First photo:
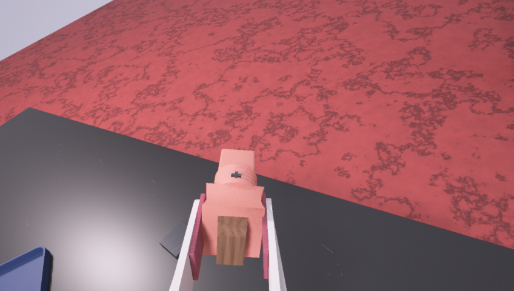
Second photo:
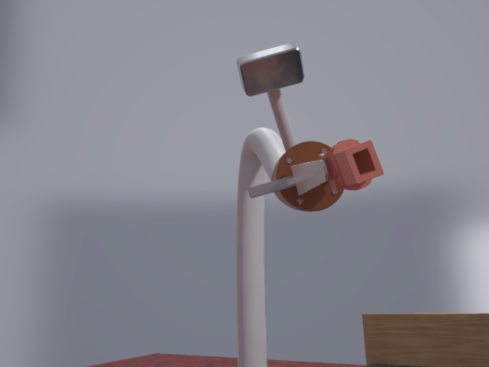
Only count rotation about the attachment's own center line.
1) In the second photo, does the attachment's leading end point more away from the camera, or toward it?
Toward
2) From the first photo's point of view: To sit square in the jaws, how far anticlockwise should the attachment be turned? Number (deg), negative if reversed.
5
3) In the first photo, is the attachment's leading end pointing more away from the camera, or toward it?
Away
